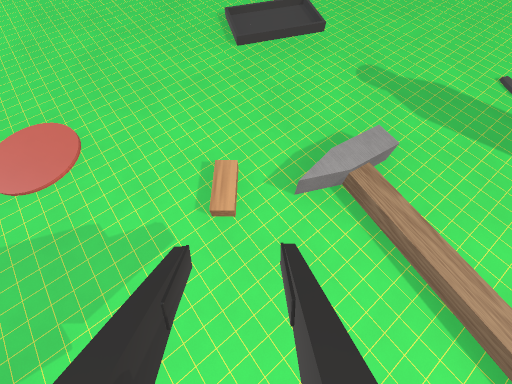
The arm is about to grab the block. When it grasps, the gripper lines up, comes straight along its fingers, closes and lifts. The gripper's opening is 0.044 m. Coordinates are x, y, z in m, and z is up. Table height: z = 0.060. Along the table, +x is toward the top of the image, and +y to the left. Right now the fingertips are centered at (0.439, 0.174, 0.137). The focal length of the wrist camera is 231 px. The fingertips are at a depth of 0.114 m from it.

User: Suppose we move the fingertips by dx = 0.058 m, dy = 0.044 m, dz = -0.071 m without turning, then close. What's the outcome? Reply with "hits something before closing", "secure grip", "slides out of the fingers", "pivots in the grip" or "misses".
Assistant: hits something before closing

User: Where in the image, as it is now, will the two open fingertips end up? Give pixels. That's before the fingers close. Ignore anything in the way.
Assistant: (170, 206) and (220, 205)
